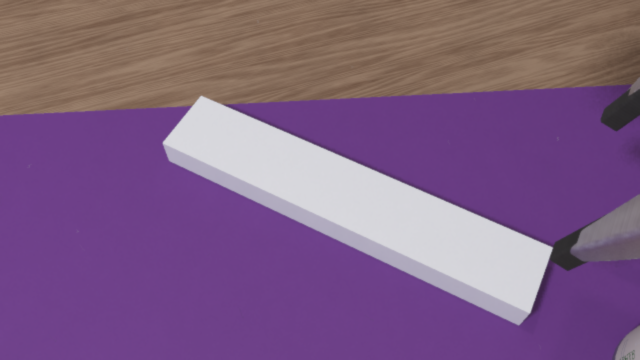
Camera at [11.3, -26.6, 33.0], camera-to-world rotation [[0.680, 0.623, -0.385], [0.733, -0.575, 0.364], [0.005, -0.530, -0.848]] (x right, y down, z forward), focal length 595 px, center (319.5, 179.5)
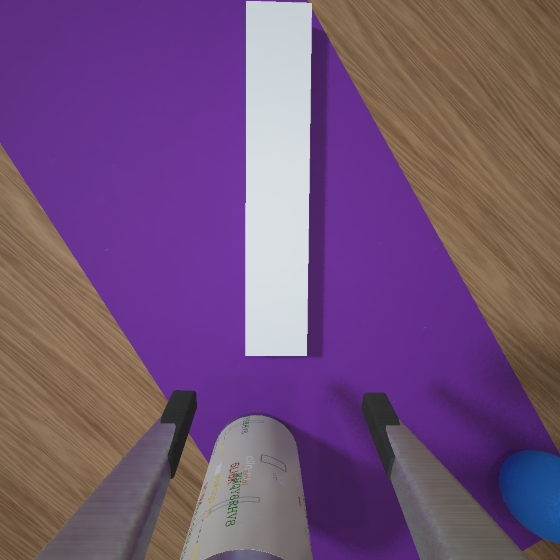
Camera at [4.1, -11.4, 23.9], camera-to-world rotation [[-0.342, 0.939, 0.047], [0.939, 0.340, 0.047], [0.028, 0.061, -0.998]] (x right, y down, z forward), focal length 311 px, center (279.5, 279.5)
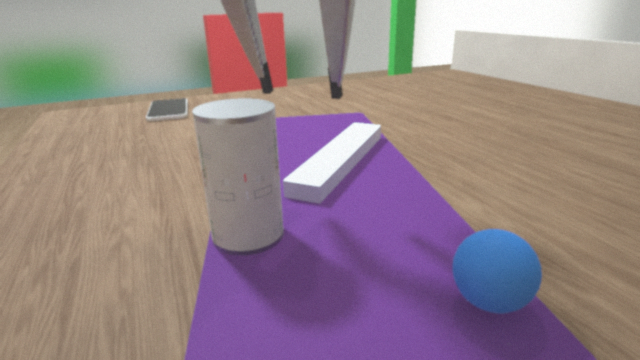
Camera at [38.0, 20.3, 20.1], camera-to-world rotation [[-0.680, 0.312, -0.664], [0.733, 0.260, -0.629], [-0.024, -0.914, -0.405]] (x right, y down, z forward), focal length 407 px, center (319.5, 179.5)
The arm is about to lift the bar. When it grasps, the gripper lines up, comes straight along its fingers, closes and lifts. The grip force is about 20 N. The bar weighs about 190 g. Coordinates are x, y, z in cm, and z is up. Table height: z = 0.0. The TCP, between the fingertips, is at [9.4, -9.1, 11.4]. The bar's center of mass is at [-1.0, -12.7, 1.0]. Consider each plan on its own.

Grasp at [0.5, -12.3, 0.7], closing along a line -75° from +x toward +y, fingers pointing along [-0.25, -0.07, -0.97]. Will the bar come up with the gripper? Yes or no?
Yes

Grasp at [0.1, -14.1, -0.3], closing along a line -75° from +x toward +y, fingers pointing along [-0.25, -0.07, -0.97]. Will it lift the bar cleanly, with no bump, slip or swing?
No

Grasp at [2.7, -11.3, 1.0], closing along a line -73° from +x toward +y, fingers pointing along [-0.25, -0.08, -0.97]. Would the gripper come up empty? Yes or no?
No

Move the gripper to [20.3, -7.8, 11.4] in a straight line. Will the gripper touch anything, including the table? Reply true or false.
true

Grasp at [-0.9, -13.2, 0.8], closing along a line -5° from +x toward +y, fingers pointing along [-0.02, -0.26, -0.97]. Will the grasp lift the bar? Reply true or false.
false

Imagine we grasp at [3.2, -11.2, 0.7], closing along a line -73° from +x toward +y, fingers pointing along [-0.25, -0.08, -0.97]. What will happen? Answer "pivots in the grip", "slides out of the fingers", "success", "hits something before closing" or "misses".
success

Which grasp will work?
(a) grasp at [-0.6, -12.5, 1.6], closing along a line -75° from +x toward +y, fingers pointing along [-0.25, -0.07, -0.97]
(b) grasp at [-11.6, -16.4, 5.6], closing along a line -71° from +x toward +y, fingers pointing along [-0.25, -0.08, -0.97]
(a)

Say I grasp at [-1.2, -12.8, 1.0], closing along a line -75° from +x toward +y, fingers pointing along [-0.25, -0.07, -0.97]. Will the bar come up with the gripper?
Yes

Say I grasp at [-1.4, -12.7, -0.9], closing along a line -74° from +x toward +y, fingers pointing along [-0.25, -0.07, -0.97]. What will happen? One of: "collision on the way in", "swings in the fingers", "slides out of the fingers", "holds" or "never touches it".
collision on the way in

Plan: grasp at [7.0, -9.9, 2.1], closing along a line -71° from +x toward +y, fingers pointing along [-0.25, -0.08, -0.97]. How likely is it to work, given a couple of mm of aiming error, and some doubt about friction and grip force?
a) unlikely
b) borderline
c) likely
b
